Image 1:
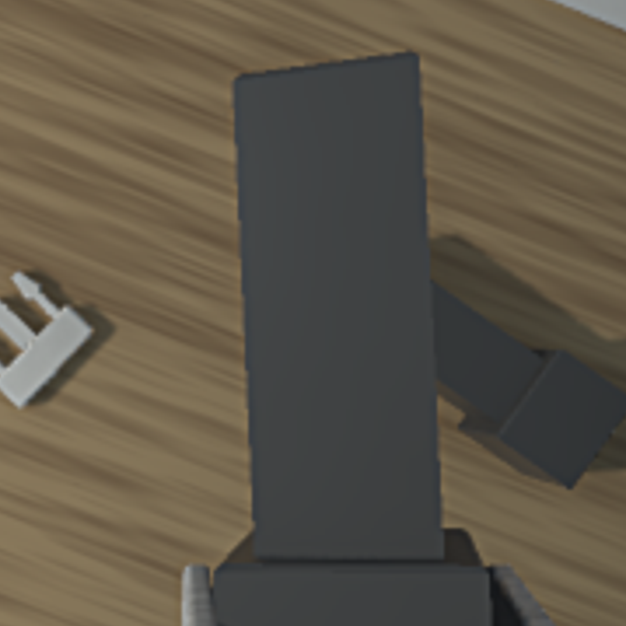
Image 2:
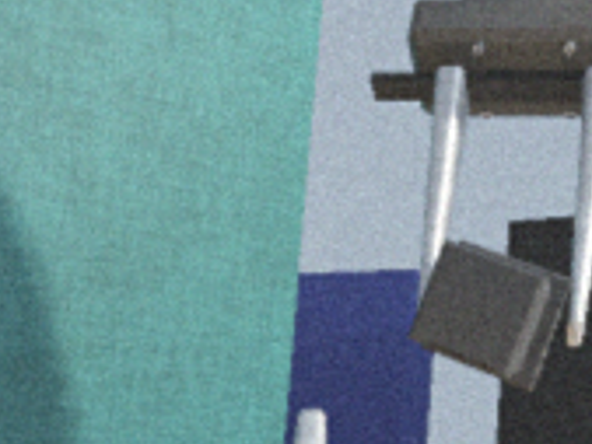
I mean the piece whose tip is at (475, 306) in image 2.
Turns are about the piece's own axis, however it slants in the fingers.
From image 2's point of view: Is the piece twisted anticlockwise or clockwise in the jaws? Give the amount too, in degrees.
clockwise, 17.3°
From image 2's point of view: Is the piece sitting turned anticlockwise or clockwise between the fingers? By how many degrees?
clockwise, 17.3°
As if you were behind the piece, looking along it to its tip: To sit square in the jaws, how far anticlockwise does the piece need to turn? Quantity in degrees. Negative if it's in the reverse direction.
-17.3
